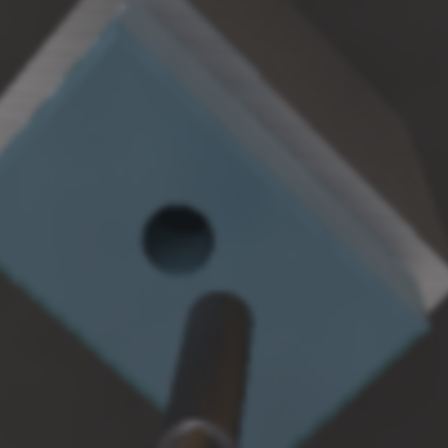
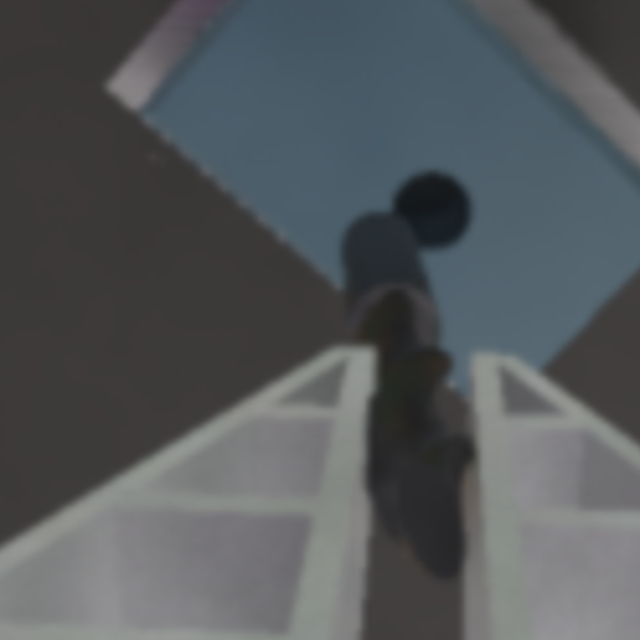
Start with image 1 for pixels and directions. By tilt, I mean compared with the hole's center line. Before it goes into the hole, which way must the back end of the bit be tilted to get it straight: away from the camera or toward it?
The back end must be tilted 3.2° toward the camera.
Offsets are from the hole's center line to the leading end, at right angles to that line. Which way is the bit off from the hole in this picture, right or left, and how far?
Right, 8 mm
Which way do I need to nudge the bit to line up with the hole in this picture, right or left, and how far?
Left, 8 mm
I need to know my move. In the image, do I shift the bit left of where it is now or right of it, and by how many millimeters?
Left of it, 8 mm
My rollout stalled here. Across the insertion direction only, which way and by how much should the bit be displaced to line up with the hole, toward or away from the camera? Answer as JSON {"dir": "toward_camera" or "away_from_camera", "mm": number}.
{"dir": "toward_camera", "mm": 1}
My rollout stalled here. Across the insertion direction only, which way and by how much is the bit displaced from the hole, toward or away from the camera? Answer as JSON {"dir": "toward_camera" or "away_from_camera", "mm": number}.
{"dir": "away_from_camera", "mm": 1}
